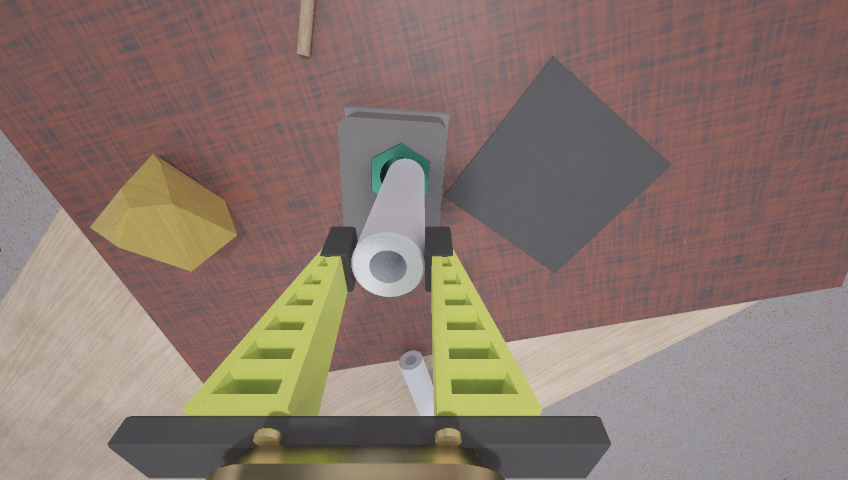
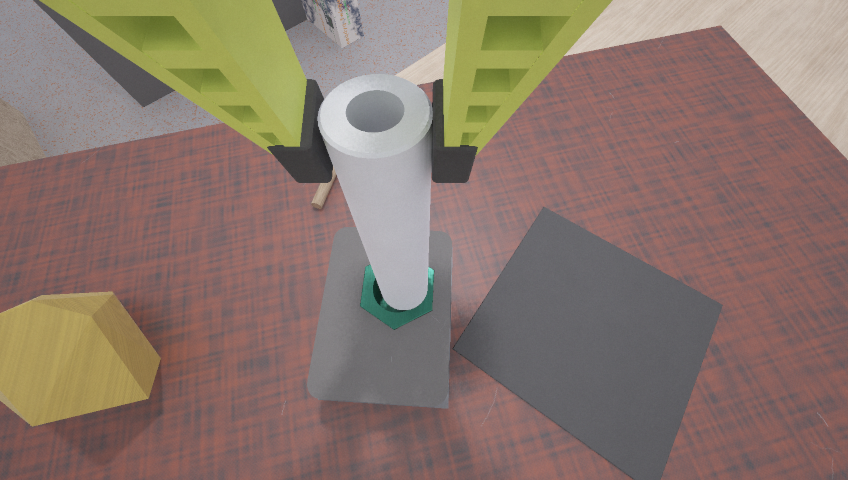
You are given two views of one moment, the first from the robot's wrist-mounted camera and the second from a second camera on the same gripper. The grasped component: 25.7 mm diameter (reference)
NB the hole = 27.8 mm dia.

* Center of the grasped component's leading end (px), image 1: [405, 177]
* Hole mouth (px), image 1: [400, 177]
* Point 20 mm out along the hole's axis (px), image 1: [397, 186]
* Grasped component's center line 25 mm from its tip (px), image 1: [403, 187]
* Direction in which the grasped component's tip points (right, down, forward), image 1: [0.00, -0.42, 0.91]
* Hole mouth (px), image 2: [397, 287]
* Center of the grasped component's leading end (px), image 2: [404, 287]
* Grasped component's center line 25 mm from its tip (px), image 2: [401, 270]
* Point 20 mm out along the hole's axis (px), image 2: [394, 276]
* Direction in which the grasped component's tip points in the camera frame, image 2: [0.00, 0.44, 0.90]
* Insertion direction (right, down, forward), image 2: [0.02, 0.40, 0.91]
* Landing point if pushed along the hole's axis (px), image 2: [404, 287]
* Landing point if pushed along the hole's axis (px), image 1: [405, 177]
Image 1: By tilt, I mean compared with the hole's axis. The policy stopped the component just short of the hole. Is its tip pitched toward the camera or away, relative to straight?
Its tip is pitched away from the camera.
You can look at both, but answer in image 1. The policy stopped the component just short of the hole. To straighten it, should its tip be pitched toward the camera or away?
Its tip should be pitched toward the camera.
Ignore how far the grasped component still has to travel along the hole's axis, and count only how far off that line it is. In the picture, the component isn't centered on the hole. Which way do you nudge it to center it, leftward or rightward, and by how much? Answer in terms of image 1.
Leftward, 3.7 mm
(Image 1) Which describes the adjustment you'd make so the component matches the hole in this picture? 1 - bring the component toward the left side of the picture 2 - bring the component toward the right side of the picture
1
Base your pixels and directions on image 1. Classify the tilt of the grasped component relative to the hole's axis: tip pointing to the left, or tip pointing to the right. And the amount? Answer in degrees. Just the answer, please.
0°
